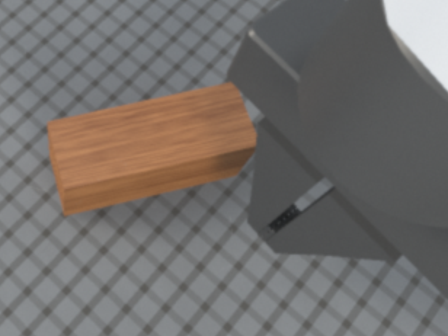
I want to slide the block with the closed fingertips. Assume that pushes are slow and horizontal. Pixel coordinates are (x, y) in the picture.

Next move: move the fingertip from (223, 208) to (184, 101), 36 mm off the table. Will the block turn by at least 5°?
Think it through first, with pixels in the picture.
In the picture, it goes mostly up.
The center of mass is at (147, 150). Projected to the push's height, it's at (150, 140).
The push's line passes right of the center of mass.
Pushing up, right of the center of mass, turns it counterclockwise.
Answer: Yes
